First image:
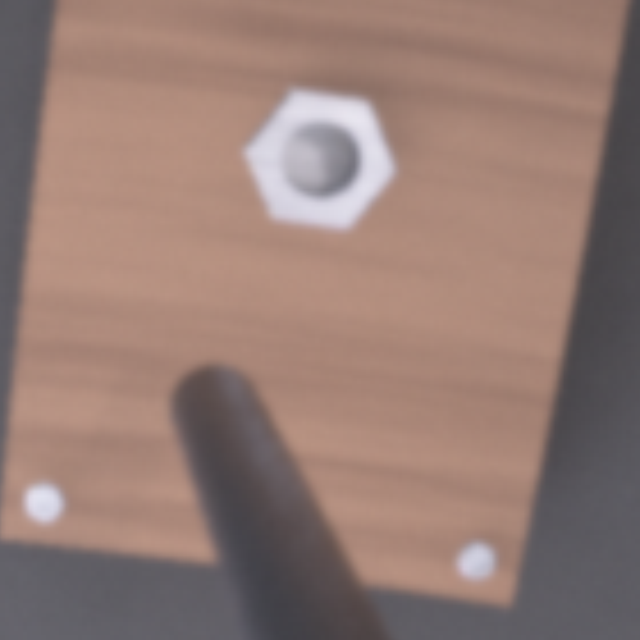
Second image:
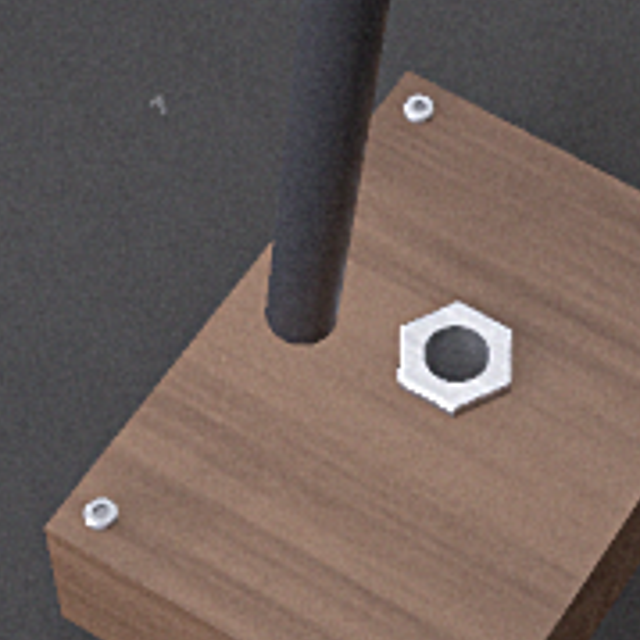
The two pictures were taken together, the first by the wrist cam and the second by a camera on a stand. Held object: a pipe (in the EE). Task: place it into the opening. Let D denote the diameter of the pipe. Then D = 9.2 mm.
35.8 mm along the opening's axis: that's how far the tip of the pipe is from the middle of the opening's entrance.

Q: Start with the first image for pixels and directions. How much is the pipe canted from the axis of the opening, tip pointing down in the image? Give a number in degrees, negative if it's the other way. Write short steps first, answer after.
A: Tip at (214, 407)
50 mm back along its center line: (286, 574)
If it were straight, that would be at (209, 544)
The difference has a component of 31.6 px down in the image
At about 13.23 px/mm, that's 31.6 / 13.23 = 2.4 mm
Its rear end leans asin(2.4 / 50) = 3° that way, so its tip points up in the image
Answer: -3

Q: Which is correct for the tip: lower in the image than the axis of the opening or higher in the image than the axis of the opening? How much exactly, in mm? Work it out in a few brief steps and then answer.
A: Tip at (214, 407), opening at (321, 159)
Gap along the axis ≈ 35.8 mm
Pushed straight in, it lands at (217, 349)
Its miss has a component of 191.1 px down in the image
Scale that way ≈ 8.24 px/mm
Offset = 191.1 / 8.24 = 23.2 mm
Answer: Lower, 23.2 mm

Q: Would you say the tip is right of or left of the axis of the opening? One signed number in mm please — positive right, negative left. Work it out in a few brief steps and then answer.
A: Tip at (214, 407), opening at (321, 159)
Gap along the axis ≈ 35.8 mm
Pushed straight in, it lands at (217, 349)
Its miss has a component of 103.5 px left
Scale that way ≈ 8.54 px/mm
Offset = 103.5 / 8.54 = 12.1 mm
Answer: -12.1

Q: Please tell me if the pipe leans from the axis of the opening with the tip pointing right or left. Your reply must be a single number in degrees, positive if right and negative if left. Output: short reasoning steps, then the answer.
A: Tip at (214, 407)
50 mm back along its center line: (286, 574)
If it were straight, that would be at (209, 544)
The difference has a component of 77.0 px right
At about 13.93 px/mm, that's 77.0 / 13.93 = 5.5 mm
Its rear end leans asin(5.5 / 50) = 6° that way, so its tip points left
Answer: -6

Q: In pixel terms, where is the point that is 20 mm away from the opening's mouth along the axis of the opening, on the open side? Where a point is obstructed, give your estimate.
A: (331, 169)

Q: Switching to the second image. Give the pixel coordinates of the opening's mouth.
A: (456, 354)

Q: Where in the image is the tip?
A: (301, 312)

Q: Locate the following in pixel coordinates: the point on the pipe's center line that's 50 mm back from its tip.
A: (330, 104)

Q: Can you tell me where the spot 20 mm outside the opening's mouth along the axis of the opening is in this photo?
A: (461, 275)

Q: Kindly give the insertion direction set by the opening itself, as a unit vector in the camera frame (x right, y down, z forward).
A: [-0.04, 0.51, 0.86]

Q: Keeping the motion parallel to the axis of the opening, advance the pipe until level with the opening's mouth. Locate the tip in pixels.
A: (305, 453)

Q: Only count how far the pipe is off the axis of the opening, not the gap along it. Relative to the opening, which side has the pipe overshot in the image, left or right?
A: Left

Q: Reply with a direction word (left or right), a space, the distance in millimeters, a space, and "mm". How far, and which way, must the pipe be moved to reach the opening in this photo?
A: right 20.5 mm
